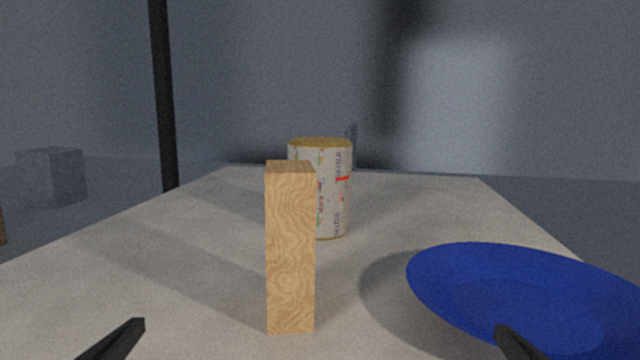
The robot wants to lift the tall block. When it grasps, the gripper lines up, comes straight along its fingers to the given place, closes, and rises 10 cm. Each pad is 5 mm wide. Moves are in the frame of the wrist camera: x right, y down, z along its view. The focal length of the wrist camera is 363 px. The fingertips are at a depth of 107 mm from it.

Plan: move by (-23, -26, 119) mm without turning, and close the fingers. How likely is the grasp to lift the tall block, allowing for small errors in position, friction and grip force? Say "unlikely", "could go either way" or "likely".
unlikely

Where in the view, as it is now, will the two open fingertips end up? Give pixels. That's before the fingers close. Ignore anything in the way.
(200, 206) and (365, 210)

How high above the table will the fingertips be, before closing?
89 mm
